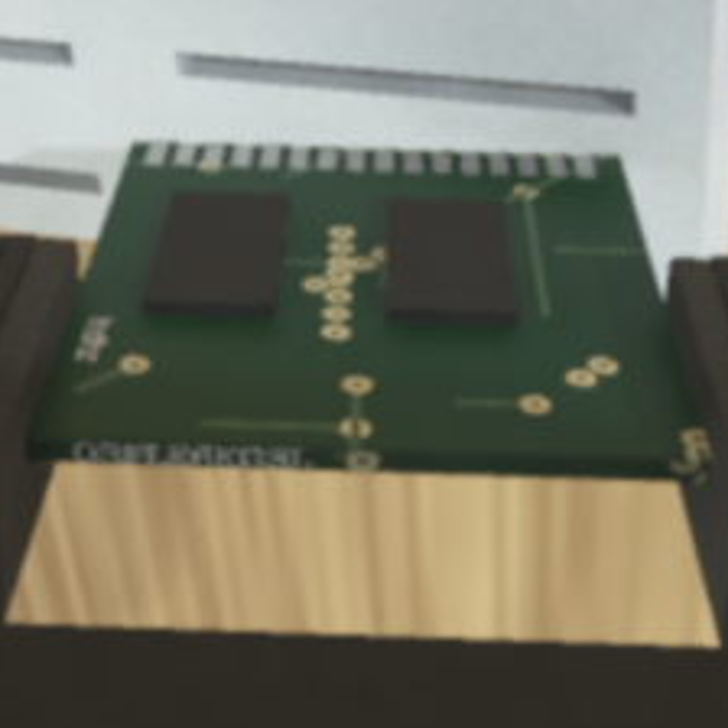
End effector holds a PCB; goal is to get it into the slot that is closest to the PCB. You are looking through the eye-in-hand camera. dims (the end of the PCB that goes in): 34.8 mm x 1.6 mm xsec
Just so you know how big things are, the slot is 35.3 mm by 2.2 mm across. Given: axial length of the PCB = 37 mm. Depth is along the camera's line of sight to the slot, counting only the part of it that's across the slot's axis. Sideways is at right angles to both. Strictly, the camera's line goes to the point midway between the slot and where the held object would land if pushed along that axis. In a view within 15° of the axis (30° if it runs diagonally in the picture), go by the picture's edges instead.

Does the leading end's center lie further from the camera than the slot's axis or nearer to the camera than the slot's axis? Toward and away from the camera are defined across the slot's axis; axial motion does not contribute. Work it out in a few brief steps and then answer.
Leading end at (375, 156), slot at (395, 83)
Gap along the axis ≈ 6.4 mm
Pushed straight in, it lands at (400, 109)
Its miss has a component of 21.0 px further from the camera
Scale that way ≈ 10.9 px/mm
Offset = 21.0 / 10.9 = 1.9 mm
=> Further
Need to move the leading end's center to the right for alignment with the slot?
No
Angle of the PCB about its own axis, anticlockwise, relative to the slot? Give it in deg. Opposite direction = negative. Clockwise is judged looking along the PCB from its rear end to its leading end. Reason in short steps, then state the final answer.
Across its leading end, its midline runs from (133, 149) to (618, 164)
Matched to the slot, that would run from (135, 167) to (619, 145)
So it's rolled about 5° clockwise
=> -5
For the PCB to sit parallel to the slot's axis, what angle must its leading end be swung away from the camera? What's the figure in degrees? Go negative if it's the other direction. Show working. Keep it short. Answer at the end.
Leading end at (375, 156)
30 mm back along its center line: (368, 387)
If it were straight, that would be at (224, 446)
The difference has a component of 97.7 px nearer to the camera
At about 12.05 px/mm, that's 97.7 / 12.05 = 8.1 mm
Its rear end leans asin(8.1 / 30) = 16° that way, so its leading end points further from the camera
=> -16
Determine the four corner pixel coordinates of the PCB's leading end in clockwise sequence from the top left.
(133, 139), (619, 154), (617, 174), (134, 159)
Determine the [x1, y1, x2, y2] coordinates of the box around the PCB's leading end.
[133, 139, 619, 174]
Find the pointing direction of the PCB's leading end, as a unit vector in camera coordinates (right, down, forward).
[0.02, -0.45, 0.89]
